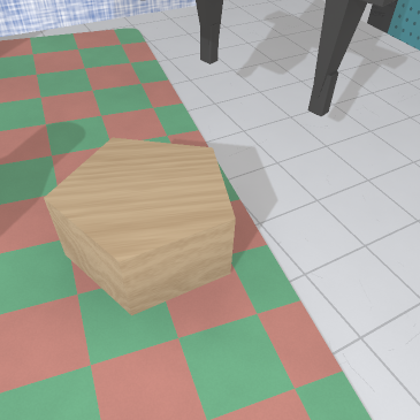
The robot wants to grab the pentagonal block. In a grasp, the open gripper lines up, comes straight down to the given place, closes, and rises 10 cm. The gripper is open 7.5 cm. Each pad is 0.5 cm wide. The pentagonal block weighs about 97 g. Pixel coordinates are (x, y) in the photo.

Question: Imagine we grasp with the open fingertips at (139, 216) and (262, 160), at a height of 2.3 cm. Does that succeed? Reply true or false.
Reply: false
